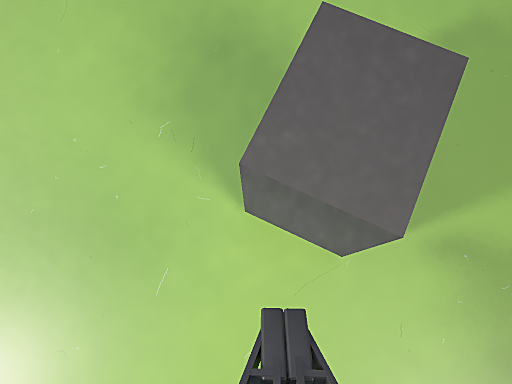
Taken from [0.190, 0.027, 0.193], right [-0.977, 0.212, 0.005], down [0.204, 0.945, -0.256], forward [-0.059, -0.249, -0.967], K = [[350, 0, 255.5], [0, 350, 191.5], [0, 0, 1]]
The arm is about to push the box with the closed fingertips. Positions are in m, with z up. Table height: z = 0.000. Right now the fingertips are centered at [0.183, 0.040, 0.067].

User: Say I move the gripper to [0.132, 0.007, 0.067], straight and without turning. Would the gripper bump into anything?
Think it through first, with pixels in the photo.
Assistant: Path of the gripper's tip: [282, 316] to [394, 195]
Height above the table: 0.067 m to 0.067 m
After 0.036 m, a finger hits the box at [374, 233].
Answer: Yes.
